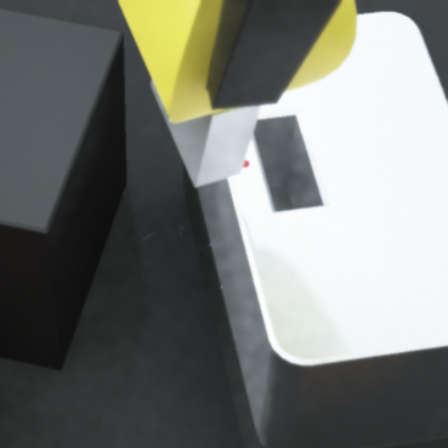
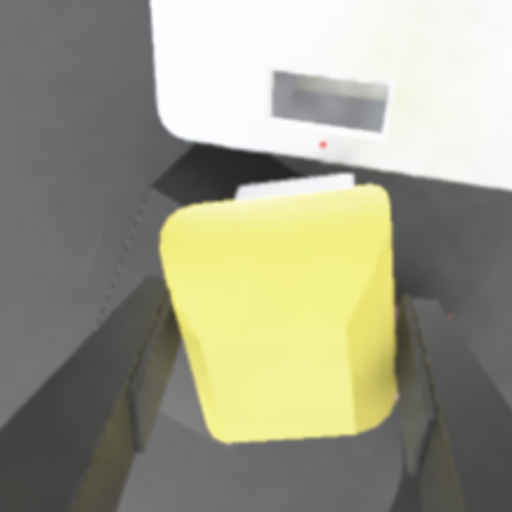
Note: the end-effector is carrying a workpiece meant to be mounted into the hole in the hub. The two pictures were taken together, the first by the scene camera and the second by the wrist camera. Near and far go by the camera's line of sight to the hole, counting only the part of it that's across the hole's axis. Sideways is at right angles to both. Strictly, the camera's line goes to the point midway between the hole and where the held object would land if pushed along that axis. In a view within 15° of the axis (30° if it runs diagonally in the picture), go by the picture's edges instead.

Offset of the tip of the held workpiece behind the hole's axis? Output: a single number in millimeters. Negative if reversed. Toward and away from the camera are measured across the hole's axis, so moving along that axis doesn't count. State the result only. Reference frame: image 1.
-2.2
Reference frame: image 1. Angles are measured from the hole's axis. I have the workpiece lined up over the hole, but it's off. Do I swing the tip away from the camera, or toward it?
Toward the camera.
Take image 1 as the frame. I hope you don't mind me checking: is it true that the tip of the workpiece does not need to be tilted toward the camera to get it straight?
No
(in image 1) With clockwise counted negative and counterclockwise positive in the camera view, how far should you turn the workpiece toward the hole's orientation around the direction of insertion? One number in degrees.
-12°
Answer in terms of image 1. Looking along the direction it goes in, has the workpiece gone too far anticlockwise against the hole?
Yes
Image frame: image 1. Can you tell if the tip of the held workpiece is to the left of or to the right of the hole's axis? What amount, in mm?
left, 19.9 mm
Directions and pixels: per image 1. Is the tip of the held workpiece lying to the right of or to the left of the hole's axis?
left
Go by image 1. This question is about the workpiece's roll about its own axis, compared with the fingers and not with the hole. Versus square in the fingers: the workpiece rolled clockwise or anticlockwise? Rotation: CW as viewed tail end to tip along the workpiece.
anticlockwise
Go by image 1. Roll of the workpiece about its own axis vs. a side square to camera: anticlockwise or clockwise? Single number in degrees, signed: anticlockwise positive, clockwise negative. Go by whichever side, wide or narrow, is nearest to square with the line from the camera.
32
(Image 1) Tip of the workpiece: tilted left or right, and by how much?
Left by 6°
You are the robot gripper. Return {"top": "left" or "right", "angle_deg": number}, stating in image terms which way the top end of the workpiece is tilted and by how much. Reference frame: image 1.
{"top": "right", "angle_deg": 6}
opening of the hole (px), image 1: [286, 158]
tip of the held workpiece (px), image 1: [194, 132]
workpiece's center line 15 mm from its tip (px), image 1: [203, 92]
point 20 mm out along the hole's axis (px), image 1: [294, 93]
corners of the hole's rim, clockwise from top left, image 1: [249, 117], [296, 111], [324, 202], [275, 209]
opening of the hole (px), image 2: [327, 103]
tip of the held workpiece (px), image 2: [298, 200]
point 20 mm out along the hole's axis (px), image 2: [307, 133]
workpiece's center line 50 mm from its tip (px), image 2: [287, 314]
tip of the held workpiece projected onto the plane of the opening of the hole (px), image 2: [306, 185]
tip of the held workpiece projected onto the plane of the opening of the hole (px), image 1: [193, 159]
